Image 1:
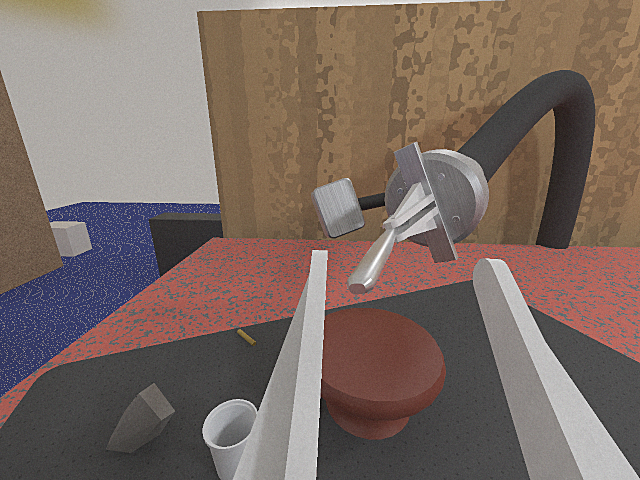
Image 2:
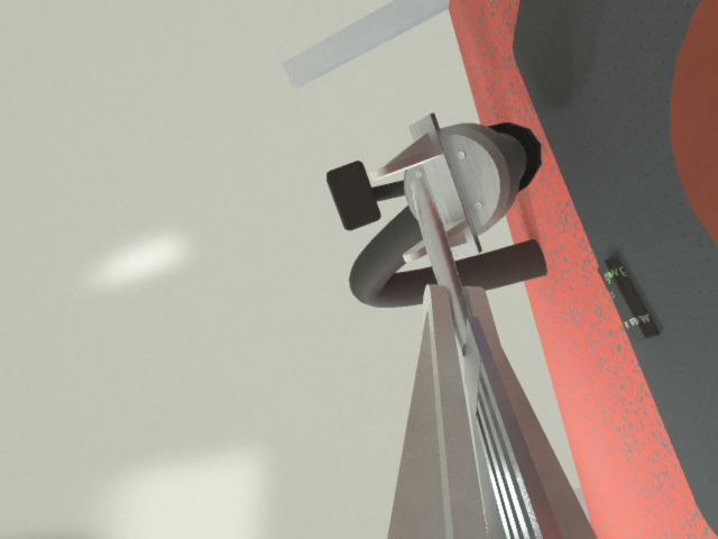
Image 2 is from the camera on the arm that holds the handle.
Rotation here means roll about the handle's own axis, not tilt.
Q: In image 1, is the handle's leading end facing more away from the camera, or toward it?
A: Toward

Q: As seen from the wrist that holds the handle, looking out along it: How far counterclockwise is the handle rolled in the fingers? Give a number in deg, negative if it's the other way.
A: 10
